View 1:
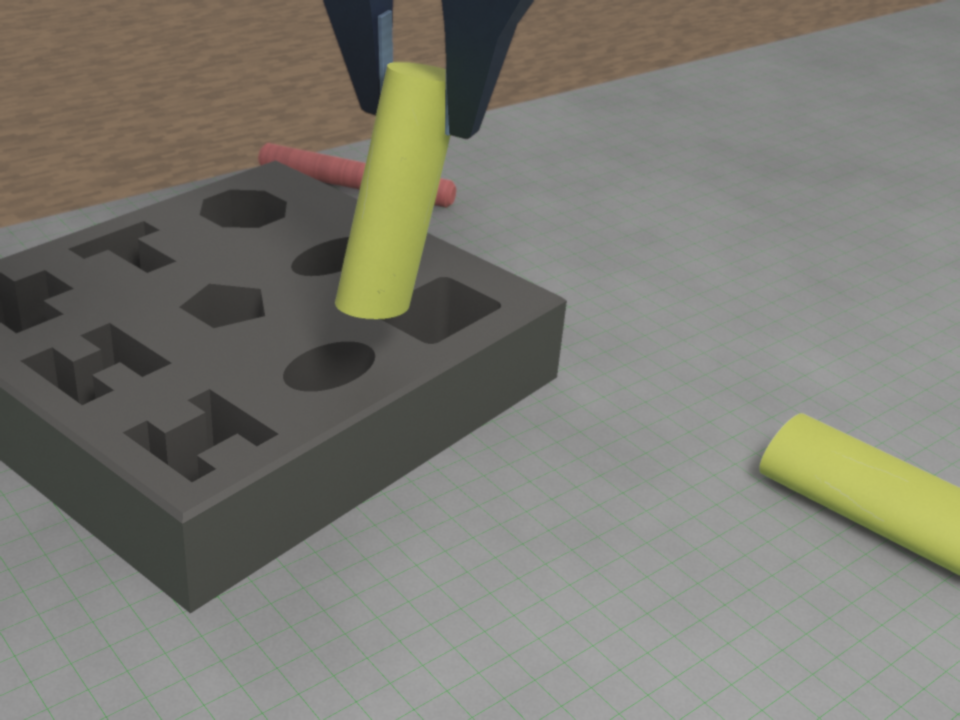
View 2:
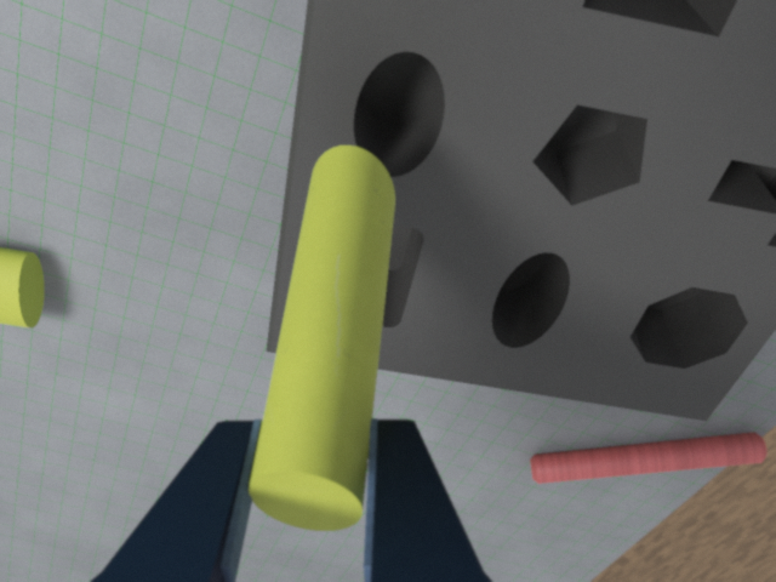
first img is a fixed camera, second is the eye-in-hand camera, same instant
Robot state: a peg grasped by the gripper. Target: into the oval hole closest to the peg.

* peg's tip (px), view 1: (372, 303)
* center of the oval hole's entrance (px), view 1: (329, 365)
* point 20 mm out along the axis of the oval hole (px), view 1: (330, 299)
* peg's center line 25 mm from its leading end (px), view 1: (394, 210)
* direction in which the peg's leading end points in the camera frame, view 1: [-0.25, 0.90, 0.36]
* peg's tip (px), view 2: (353, 195)
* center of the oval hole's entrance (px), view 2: (398, 118)
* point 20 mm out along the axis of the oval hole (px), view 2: (396, 168)
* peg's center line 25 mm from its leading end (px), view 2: (336, 304)
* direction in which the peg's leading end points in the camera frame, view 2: [0.08, -0.82, 0.57]
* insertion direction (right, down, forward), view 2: [0.03, -0.64, 0.77]
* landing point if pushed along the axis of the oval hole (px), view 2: (359, 148)
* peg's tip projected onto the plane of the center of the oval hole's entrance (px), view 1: (371, 363)
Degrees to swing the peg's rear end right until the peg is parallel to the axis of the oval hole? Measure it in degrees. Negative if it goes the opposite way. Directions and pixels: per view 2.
2
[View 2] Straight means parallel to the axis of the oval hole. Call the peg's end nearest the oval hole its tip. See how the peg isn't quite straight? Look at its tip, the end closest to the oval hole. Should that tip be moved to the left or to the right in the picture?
Left
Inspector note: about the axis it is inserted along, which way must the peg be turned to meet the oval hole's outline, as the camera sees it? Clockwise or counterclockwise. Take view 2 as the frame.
clockwise
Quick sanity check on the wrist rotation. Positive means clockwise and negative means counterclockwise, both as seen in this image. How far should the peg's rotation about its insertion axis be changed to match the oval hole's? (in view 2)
13°
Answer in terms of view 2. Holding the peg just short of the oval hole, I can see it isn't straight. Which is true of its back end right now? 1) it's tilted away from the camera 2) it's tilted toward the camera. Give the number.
1
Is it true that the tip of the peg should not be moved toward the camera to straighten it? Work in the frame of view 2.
Yes
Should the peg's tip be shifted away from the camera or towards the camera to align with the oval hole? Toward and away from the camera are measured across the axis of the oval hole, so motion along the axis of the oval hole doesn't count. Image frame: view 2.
towards
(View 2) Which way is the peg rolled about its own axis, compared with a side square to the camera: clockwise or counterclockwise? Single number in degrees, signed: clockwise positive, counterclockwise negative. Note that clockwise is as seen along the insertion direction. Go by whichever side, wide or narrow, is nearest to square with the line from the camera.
-11
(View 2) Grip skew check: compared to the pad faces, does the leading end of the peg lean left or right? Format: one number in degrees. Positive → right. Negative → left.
5
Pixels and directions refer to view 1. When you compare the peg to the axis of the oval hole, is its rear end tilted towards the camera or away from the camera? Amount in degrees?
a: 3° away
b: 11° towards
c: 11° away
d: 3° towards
c
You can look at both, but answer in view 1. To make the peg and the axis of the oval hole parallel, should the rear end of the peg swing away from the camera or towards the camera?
towards
